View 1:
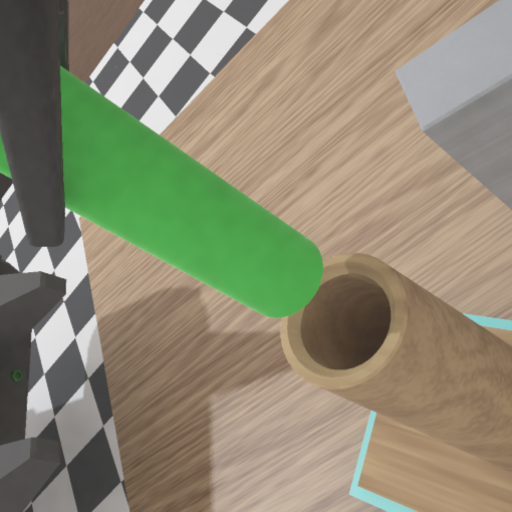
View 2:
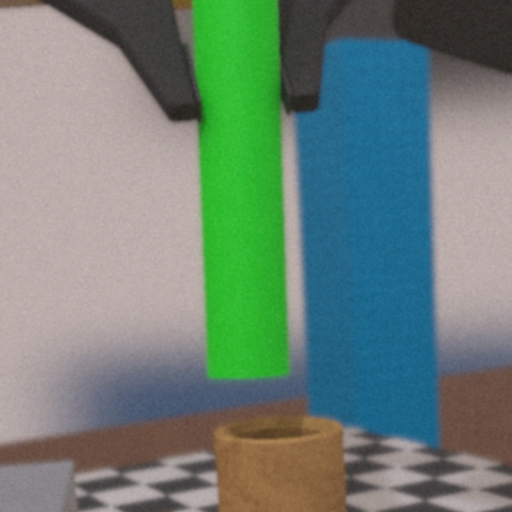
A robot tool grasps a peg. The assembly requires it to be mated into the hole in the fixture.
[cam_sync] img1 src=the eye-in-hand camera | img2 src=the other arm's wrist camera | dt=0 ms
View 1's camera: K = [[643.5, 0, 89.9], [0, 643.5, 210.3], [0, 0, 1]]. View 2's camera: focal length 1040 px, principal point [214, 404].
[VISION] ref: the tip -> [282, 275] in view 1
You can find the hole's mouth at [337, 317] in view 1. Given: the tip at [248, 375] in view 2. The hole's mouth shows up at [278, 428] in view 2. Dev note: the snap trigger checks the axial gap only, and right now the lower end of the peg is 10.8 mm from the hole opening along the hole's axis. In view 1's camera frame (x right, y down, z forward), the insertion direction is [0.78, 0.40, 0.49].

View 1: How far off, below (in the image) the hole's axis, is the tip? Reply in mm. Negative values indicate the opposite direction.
-2

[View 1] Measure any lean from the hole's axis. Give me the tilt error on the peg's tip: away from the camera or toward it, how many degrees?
Away from the camera, 4°

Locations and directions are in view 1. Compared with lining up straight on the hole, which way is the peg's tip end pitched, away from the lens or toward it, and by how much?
Away from the lens, 4°

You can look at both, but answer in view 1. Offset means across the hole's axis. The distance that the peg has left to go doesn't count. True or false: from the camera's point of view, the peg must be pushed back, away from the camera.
False

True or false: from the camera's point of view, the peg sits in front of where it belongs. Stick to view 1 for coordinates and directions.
False
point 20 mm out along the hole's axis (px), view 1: [262, 276]
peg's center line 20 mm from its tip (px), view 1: [208, 229]
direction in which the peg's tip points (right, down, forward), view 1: [0.73, 0.41, 0.54]
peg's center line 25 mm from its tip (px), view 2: [243, 238]
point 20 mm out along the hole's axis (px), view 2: [272, 322]
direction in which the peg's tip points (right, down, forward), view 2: [0.04, 0.99, 0.10]
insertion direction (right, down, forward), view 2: [0.06, 0.98, 0.17]
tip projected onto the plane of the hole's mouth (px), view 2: [252, 432]
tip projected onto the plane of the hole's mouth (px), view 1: [320, 296]

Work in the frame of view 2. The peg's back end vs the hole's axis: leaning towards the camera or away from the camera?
away

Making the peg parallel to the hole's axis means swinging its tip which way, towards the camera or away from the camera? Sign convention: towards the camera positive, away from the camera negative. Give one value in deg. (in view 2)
-4

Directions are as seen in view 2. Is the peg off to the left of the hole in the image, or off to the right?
It's off to the left.

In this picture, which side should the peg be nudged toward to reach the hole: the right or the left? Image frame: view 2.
It should be nudged toward the right.
